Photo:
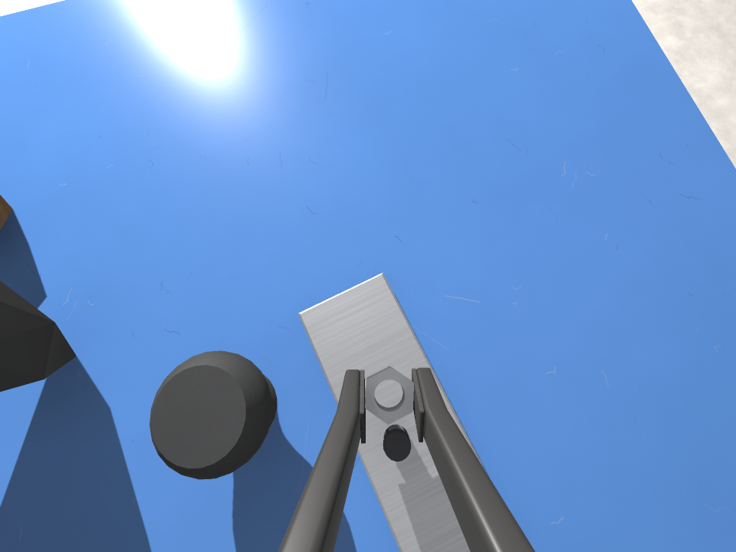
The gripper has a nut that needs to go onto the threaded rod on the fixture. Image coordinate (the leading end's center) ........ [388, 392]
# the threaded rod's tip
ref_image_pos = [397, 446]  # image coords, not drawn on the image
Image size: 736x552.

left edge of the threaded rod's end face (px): [383, 446]
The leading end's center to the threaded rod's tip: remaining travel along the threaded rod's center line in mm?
Hard to tell when looking along the axis: about 0 to 8 mm. A look from the side would settle it.
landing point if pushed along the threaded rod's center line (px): [388, 392]
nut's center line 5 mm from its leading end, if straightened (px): [388, 393]
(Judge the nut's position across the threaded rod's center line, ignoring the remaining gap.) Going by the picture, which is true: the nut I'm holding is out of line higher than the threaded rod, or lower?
higher
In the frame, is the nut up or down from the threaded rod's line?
It's up from the line in the frame.
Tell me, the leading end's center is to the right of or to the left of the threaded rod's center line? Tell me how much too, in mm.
left, 2.7 mm
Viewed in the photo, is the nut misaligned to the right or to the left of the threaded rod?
Left
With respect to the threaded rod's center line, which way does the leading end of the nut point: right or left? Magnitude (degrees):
left, 2°
